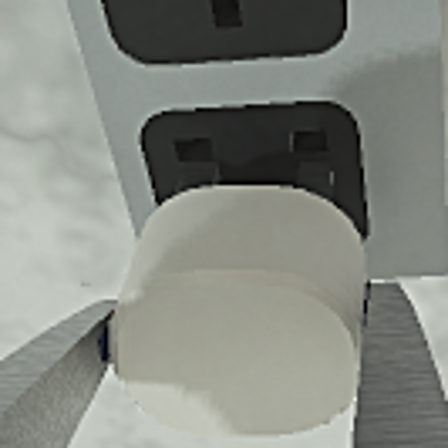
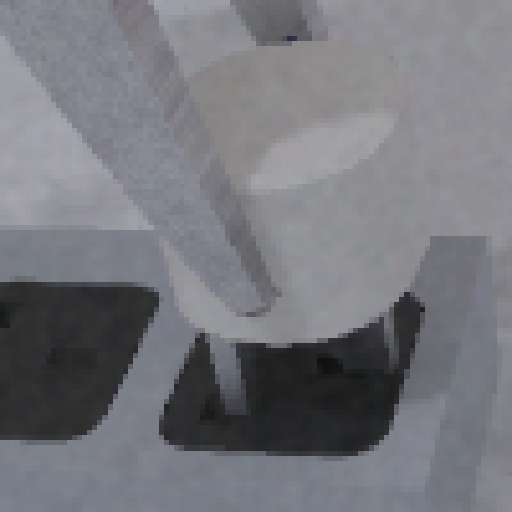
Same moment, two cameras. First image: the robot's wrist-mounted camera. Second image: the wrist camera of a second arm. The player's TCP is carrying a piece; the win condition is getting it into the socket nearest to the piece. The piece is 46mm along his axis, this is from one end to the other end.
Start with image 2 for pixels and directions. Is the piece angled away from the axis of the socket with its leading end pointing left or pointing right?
Right
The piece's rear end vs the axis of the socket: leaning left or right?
Left
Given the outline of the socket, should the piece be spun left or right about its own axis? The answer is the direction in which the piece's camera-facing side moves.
Right
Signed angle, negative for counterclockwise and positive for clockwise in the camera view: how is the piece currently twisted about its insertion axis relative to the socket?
4°
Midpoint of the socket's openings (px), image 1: [259, 187]
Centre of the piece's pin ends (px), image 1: [263, 210]
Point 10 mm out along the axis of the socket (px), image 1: [254, 216]
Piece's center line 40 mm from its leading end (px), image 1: [242, 341]
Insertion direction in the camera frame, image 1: [-0.04, -0.62, 0.78]
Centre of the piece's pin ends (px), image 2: [325, 363]
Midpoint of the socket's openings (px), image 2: [294, 365]
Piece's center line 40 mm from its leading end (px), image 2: [281, 140]
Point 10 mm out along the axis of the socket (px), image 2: [284, 313]
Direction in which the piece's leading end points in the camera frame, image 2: [0.05, 0.81, 0.59]
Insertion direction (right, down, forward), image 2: [0.02, 0.81, 0.59]
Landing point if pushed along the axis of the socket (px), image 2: [326, 365]
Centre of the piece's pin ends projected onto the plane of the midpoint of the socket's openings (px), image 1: [263, 208]
